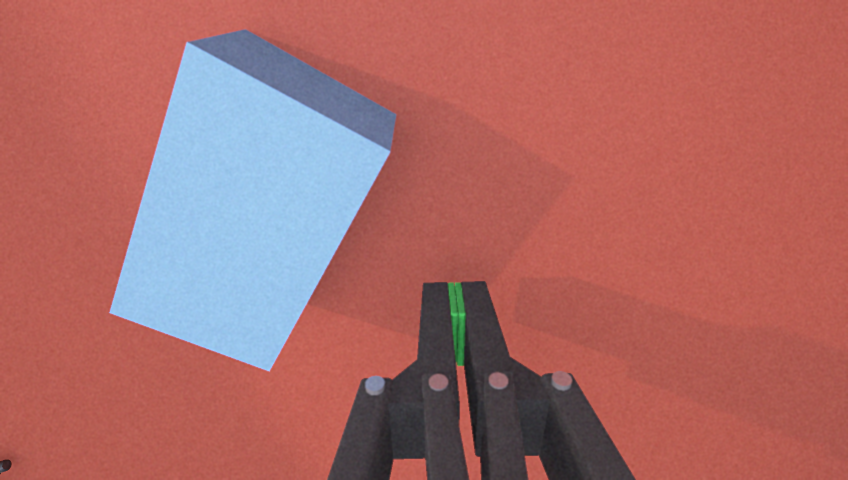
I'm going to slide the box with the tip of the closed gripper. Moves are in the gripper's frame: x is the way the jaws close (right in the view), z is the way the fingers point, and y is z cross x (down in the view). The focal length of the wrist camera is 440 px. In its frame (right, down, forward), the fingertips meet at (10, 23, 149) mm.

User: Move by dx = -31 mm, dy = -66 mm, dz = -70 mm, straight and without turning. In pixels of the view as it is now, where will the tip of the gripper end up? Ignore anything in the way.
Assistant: (254, 264)

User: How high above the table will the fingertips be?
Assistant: 95 mm

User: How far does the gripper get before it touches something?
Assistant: All the way
